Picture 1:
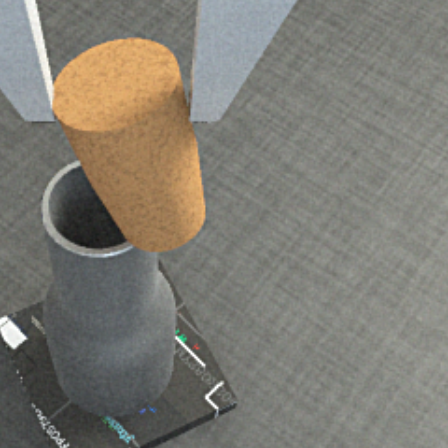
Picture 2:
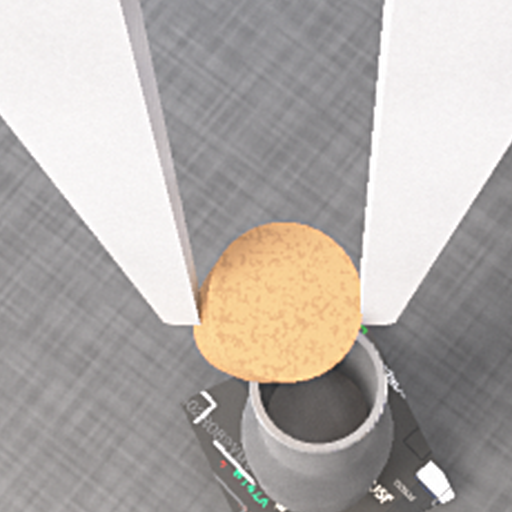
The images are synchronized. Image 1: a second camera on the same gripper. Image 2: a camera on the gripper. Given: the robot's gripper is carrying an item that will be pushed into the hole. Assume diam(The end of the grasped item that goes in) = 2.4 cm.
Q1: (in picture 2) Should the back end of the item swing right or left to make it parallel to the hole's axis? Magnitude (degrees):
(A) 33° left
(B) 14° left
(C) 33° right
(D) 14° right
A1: B
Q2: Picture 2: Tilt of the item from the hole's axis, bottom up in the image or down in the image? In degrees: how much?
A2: 9° up
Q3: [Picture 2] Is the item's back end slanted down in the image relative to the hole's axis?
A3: Yes
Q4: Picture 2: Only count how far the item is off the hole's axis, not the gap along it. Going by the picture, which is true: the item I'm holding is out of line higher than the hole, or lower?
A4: higher
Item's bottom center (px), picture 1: (163, 217)
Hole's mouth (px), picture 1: (99, 204)
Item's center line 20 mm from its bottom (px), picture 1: (141, 158)
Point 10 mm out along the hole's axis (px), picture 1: (97, 181)
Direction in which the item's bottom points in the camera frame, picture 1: [0.24, 0.60, 0.76]
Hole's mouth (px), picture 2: (318, 384)
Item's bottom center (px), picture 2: (242, 326)
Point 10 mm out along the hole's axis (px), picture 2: (318, 374)
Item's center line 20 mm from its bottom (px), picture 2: (261, 316)
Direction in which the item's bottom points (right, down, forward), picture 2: [-0.24, -0.04, 0.97]
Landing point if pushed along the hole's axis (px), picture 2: (245, 338)
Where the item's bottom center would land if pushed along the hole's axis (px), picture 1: (162, 239)
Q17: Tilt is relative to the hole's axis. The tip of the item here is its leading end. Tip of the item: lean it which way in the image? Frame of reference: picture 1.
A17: Left
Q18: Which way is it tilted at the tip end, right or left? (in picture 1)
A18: right
